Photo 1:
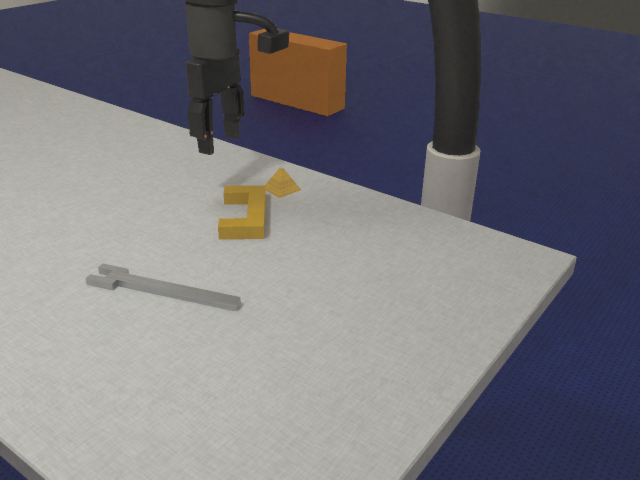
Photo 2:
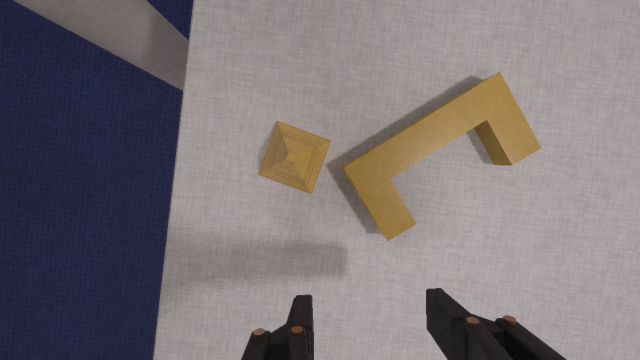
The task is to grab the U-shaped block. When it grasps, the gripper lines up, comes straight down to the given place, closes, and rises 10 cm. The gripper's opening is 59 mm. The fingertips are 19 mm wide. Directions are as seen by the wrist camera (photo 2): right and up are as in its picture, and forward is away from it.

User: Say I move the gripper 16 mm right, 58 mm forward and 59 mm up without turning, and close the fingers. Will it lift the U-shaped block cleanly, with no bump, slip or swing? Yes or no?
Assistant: Yes
